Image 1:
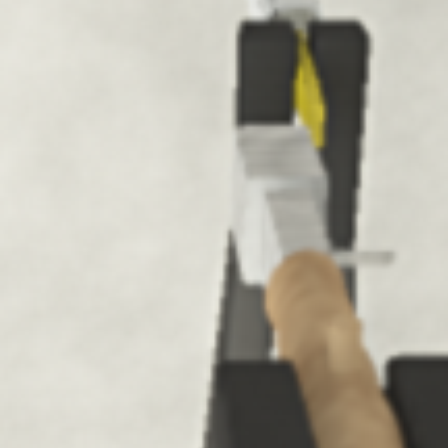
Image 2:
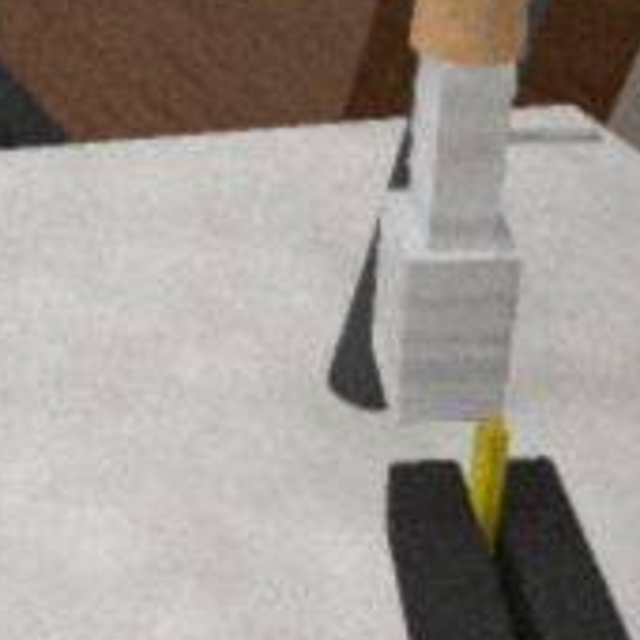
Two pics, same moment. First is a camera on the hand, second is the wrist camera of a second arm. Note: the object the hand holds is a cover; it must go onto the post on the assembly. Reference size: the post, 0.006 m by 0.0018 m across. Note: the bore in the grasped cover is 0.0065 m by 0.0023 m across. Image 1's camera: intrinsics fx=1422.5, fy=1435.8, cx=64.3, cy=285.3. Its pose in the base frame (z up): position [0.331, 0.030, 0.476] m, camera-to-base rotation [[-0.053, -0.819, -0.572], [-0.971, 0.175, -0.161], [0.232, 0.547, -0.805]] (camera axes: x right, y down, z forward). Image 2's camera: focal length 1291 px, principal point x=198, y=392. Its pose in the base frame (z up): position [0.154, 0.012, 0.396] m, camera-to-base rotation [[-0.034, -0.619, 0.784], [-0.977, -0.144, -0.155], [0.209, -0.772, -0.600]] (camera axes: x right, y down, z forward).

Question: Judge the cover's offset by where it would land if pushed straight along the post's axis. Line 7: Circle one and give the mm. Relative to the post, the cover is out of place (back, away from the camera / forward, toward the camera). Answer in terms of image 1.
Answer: Back, away from the camera, 1.3 mm

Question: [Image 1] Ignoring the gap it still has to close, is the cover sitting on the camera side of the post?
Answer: No

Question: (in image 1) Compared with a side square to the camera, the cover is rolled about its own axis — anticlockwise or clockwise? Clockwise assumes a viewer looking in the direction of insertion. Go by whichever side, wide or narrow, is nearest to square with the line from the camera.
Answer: Clockwise

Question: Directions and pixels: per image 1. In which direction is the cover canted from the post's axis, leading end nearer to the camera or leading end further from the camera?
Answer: Further

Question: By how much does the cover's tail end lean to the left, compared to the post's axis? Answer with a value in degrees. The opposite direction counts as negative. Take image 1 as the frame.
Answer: -3

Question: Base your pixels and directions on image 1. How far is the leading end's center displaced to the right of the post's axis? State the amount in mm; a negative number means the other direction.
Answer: -7.0

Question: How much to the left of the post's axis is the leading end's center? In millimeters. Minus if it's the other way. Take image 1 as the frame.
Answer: +7.0
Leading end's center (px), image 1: x=267, y=175
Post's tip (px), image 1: x=315, y=128
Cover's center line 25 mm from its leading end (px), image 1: x=298, y=274
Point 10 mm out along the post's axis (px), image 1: x=326, y=169
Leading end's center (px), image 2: x=433, y=380
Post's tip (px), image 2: x=494, y=411
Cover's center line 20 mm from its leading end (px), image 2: x=455, y=161
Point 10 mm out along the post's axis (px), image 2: x=506, y=320
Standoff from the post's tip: 6.2 mm
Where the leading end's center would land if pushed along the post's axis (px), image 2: x=428, y=435
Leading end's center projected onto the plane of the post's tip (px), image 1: x=262, y=150
